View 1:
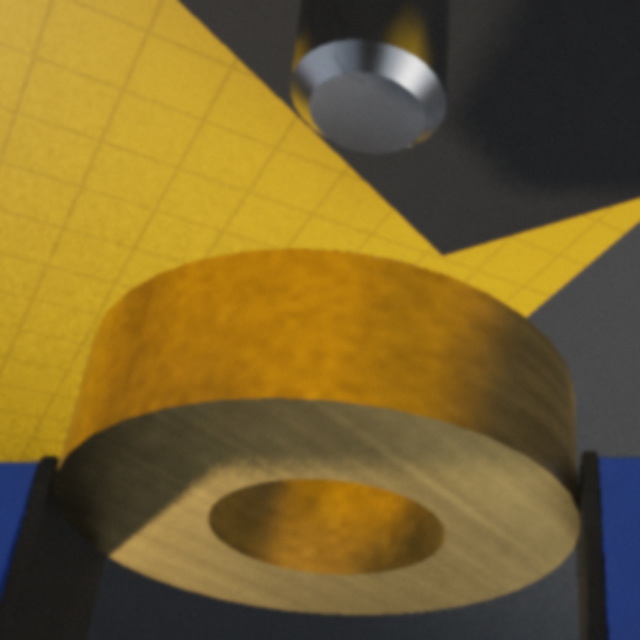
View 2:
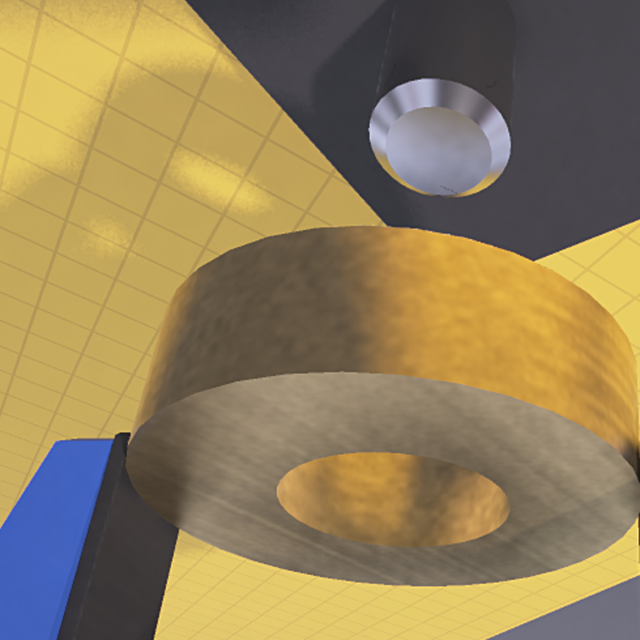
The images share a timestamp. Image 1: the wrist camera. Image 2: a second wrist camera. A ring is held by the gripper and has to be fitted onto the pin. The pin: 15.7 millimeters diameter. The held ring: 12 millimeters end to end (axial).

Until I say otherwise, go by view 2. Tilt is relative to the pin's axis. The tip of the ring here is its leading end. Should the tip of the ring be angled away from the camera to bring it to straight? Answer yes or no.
yes
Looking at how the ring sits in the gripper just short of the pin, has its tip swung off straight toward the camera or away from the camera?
Its tip has swung 7° toward the camera.
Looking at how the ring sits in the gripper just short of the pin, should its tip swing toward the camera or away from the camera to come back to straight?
Its tip should swing 7° away from the camera.
